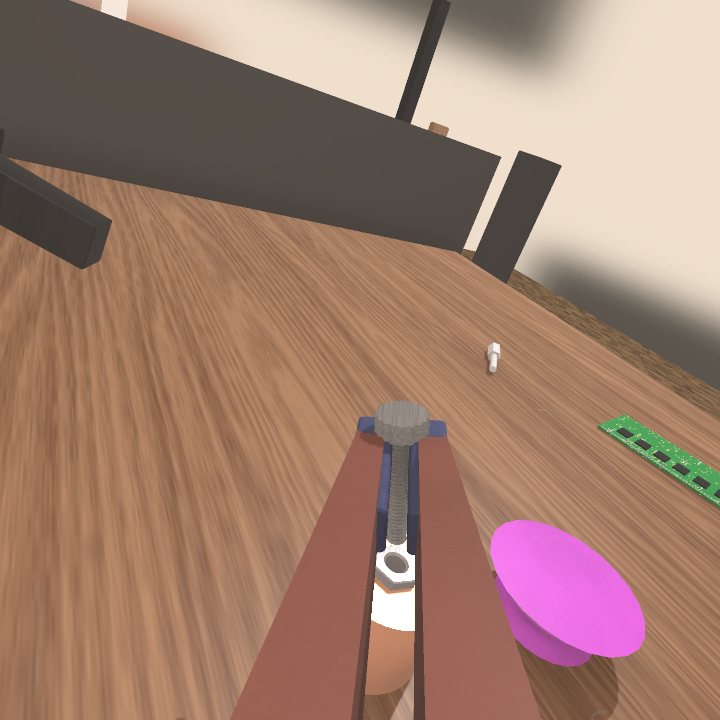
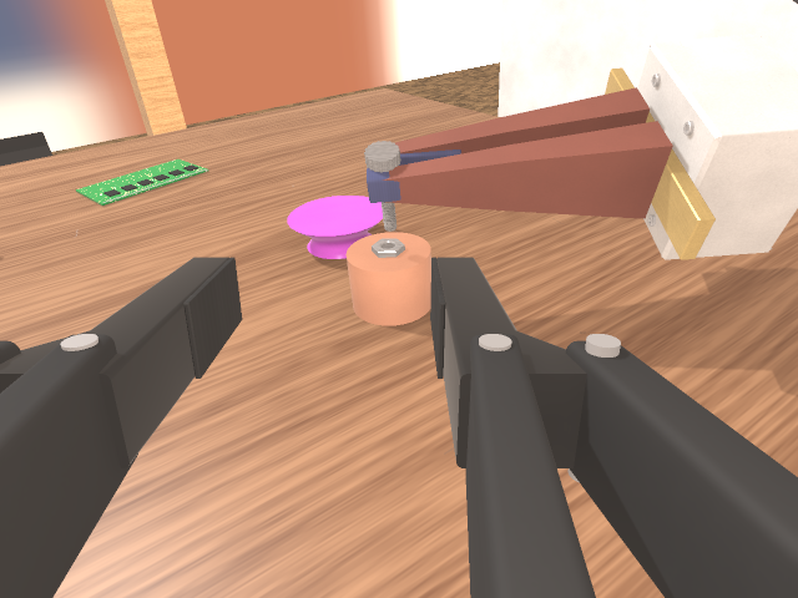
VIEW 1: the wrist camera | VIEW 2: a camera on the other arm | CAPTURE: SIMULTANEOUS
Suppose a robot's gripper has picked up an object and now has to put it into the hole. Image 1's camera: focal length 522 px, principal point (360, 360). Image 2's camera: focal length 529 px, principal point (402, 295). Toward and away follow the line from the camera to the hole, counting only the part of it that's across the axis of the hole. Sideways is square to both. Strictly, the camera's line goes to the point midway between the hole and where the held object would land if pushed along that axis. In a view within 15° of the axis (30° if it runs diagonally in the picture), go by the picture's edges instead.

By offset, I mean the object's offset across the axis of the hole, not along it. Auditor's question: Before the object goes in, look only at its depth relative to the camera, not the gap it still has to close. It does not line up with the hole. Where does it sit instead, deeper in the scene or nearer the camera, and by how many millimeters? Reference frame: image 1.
Nearer the camera, 3.1 mm
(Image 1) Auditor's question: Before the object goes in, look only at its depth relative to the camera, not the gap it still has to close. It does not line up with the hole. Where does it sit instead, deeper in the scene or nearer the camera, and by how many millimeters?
Nearer the camera, 3.1 mm
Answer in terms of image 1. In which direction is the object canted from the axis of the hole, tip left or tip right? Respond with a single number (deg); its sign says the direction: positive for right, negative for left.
17
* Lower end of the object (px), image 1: (396, 538)
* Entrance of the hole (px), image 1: (396, 562)
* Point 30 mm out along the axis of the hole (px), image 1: (432, 489)
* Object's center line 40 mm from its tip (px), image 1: (402, 419)
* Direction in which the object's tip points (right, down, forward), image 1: [-0.01, 0.92, 0.40]
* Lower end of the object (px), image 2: (390, 227)
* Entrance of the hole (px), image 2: (387, 244)
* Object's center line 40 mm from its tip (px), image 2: (382, 155)
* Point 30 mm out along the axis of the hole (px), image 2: (382, 185)
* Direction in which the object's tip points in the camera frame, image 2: [0.07, 0.64, 0.77]
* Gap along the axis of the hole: 10.8 mm
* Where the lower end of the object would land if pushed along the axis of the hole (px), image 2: (392, 248)
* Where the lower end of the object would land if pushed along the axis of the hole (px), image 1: (384, 564)
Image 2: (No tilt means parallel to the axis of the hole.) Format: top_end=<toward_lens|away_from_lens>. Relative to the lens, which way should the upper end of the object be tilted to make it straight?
top_end=away_from_lens
